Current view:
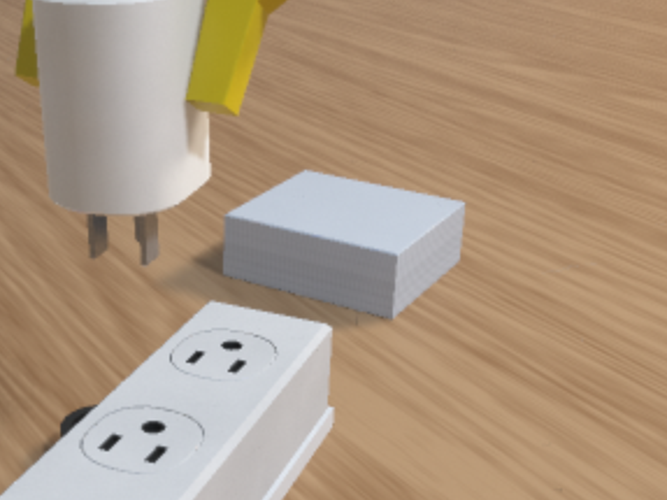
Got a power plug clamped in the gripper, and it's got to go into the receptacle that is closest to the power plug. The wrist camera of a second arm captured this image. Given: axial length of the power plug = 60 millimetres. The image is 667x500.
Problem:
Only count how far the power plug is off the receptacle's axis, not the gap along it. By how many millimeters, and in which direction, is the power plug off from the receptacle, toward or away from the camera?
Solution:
2.8 mm toward the camera
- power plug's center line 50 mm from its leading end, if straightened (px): [130, 29]

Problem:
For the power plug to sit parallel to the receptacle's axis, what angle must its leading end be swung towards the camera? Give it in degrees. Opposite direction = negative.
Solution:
-1

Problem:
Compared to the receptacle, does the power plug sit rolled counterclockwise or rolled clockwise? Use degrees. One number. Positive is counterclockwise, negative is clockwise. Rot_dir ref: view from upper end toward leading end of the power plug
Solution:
+2
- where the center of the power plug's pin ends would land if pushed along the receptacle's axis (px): [137, 444]
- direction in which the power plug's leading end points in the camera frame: [0.03, 0.91, 0.41]
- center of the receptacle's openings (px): [142, 438]
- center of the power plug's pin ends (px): [134, 249]
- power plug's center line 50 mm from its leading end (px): [122, 29]

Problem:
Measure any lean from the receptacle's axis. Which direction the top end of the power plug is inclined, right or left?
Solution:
It is inclined to the left.

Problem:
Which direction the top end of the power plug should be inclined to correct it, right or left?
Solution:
It should be inclined to the right.
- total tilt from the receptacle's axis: 2°
